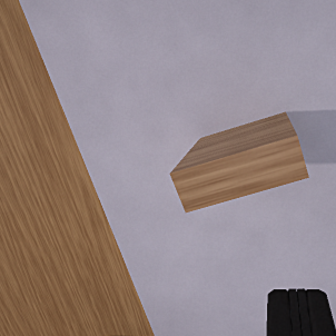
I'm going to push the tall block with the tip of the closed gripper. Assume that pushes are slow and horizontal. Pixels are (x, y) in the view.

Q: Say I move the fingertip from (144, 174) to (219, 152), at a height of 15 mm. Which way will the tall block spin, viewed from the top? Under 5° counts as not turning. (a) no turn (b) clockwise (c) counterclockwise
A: a
